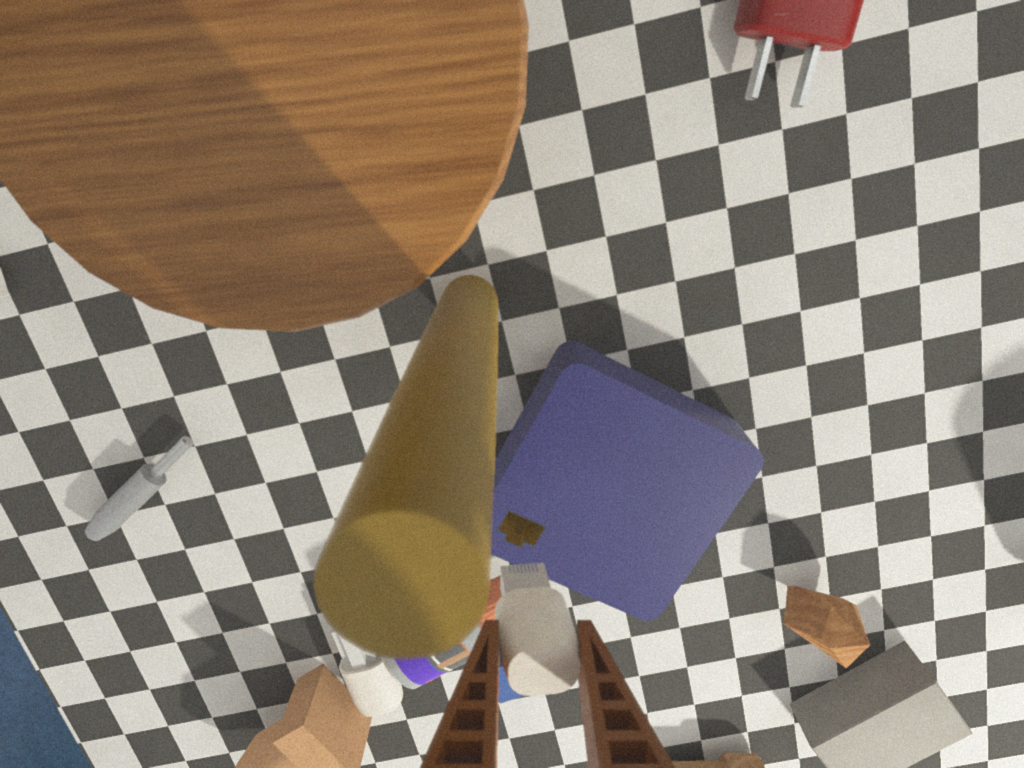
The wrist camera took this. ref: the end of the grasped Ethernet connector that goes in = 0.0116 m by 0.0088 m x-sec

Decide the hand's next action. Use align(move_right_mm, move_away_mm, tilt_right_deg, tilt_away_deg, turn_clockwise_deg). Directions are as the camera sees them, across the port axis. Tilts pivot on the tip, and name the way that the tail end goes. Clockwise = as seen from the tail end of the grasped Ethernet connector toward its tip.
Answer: align(0.3, 3.5, -7, -1, 27)
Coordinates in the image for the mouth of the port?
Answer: (521, 528)
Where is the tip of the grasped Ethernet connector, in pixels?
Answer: (521, 574)
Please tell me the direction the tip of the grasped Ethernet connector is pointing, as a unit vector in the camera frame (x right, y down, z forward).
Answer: [-0.12, -0.34, 0.93]
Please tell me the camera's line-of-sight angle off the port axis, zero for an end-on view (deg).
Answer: 31
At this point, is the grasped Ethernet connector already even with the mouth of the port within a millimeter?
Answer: no
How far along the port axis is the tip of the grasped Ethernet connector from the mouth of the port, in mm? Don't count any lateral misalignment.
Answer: 28.9 mm
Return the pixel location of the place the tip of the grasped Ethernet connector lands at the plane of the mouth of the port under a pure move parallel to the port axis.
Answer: (520, 518)
